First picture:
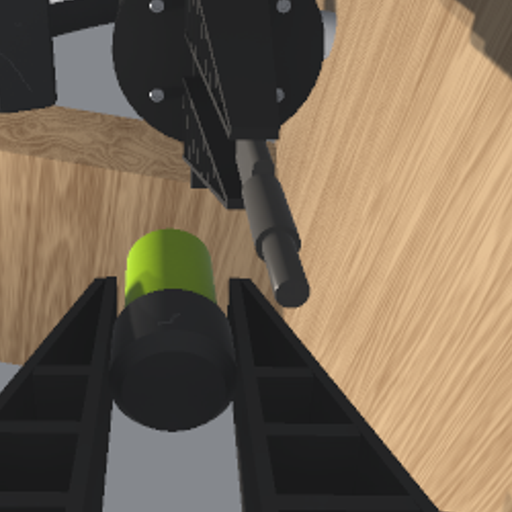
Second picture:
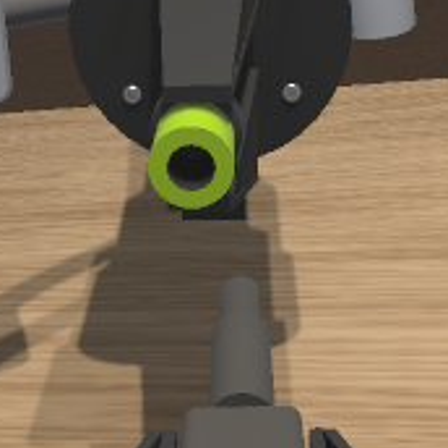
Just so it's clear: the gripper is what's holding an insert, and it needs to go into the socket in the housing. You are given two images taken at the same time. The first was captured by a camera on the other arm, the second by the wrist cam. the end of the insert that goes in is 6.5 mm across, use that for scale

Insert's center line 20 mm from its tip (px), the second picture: (241, 354)
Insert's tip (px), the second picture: (240, 292)
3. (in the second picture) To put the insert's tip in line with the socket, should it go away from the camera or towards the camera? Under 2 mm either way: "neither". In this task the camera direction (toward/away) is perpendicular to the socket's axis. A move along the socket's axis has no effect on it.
Towards
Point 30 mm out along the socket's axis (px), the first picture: (166, 180)
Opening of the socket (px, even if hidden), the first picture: (169, 265)
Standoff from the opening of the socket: 2 mm
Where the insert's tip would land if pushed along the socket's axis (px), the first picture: (294, 301)
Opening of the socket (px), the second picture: (191, 168)
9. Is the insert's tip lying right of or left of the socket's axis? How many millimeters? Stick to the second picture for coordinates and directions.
9 mm right
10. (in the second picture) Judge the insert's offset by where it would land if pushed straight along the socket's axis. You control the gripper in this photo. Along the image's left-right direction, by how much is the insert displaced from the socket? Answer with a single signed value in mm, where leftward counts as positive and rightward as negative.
-9 mm
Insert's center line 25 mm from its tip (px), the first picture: (270, 219)
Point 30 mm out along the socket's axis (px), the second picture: (181, 243)
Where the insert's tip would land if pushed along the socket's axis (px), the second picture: (239, 286)
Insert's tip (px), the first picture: (292, 294)
